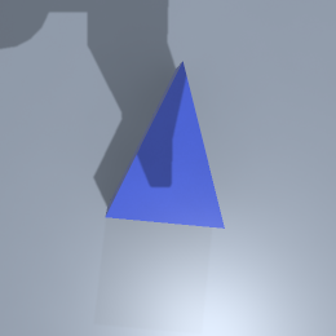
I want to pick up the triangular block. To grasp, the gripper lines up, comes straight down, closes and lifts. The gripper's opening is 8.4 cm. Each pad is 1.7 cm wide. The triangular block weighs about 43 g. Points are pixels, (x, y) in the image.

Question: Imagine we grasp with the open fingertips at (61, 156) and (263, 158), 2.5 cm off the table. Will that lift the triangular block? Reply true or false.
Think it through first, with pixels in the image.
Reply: Way in: clear.
The fingers overlap it by 0.4 cm from their tips.
Width at the pads: 3.5 cm
Once gripped, the pads press on it about 20° from head-on.
Weight: about 43 g
Center of mass: (167, 168), 0.5 cm horizontally from the middle of where it's gripped
The pads can hold that.
Answer: true
